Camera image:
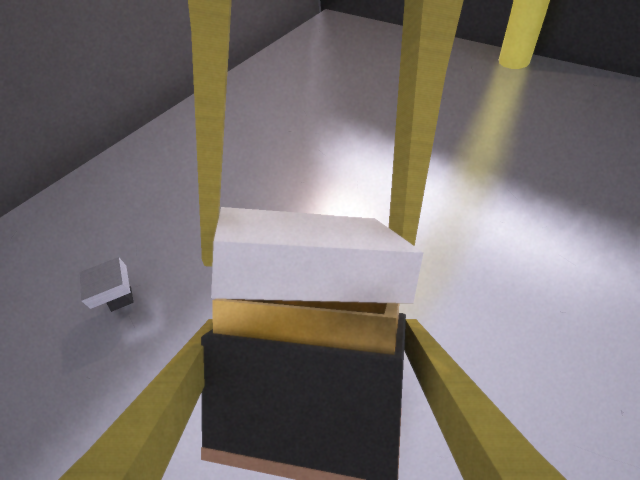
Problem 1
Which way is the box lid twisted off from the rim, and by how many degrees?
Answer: Counterclockwise, 25°
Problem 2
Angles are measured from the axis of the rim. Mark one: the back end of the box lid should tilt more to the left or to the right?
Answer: left
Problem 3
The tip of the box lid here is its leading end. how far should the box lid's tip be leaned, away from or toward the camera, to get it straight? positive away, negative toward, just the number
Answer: -9°
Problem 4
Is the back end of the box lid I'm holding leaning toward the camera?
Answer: Yes.
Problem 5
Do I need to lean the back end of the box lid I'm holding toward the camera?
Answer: No.
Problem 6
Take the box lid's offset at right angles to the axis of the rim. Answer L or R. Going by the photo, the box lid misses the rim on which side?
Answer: L
